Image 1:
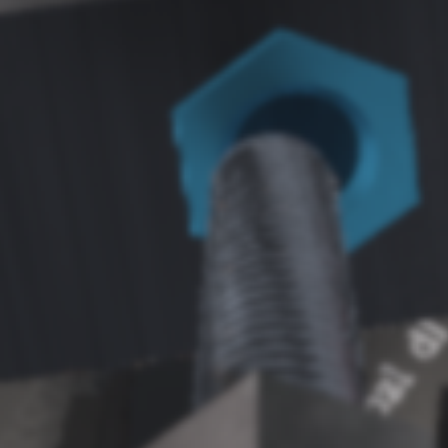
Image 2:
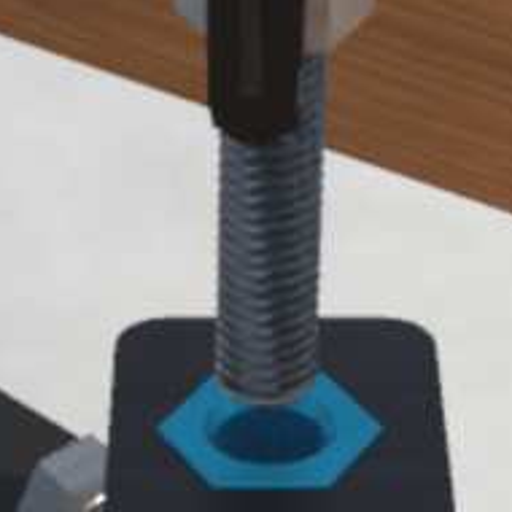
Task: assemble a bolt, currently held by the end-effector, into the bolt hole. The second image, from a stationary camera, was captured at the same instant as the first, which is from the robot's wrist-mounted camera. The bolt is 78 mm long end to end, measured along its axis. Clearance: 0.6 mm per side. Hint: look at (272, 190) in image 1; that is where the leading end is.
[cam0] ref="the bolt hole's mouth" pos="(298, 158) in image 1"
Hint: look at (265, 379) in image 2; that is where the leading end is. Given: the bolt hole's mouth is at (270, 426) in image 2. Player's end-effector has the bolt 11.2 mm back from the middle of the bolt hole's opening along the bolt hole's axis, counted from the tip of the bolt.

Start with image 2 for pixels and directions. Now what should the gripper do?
Tilt the bolt's rear end 2.7° away from the viewer, pivoting on its leading end. Shift the bolt 1 mm to the right and 4 mm away from the viewer. Then guide it straight in.
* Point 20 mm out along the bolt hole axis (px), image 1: (311, 222)
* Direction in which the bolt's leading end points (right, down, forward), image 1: [0.02, -0.30, 0.95]
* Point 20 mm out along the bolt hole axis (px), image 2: (272, 316)
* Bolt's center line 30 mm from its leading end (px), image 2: (270, 213)
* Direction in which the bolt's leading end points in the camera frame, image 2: [-0.04, 0.91, 0.42]
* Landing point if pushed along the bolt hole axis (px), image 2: (264, 440)
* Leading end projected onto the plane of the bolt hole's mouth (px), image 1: (267, 156)
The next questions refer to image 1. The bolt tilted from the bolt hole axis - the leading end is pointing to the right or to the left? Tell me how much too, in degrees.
Right, 2.7°
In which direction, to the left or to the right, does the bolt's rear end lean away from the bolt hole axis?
Left
